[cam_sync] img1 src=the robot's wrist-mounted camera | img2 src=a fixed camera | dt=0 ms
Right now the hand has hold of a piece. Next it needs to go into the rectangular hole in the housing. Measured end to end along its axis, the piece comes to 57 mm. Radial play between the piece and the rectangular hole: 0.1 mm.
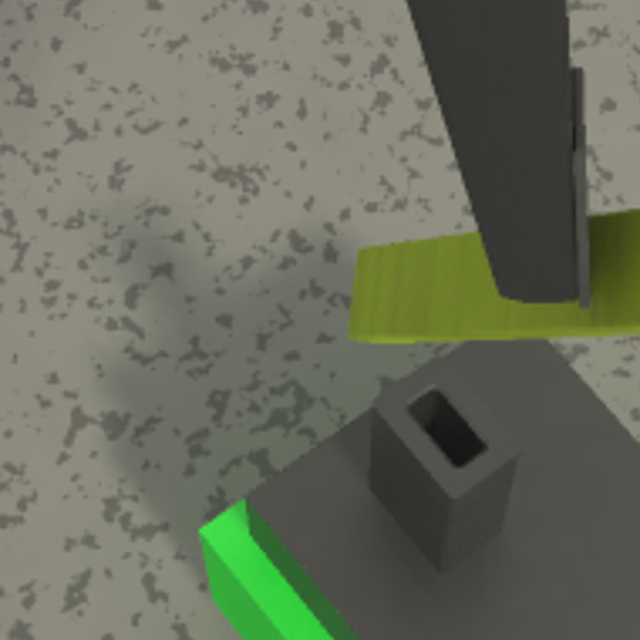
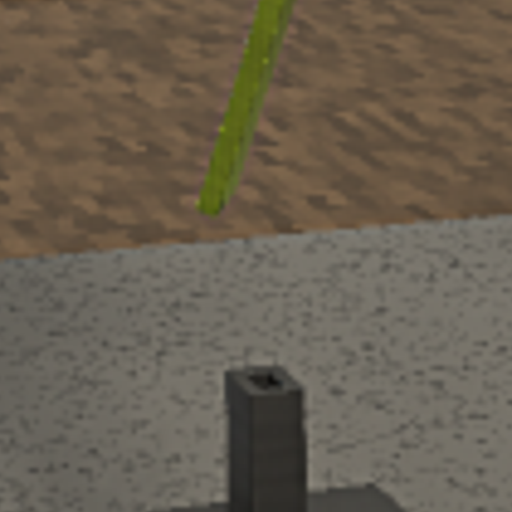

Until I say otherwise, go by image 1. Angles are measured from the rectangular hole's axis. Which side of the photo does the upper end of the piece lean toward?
The right.

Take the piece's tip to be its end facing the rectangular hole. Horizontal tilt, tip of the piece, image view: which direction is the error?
Left

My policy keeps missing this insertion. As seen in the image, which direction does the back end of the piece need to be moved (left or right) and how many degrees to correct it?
Left, 24.0 degrees

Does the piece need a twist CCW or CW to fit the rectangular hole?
It needs a 39.1° twist CCW.

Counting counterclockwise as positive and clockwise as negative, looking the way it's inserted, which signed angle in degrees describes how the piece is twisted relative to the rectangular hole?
-39.1°

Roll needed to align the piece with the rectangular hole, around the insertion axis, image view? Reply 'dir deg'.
ccw 39.1

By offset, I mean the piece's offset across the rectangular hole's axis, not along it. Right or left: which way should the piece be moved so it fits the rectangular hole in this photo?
right

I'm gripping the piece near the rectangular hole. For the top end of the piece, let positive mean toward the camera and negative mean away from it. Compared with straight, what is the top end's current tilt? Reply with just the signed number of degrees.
21.7

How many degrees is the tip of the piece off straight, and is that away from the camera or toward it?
21.7°, away from the camera

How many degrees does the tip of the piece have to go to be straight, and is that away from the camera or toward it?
21.7°, toward the camera
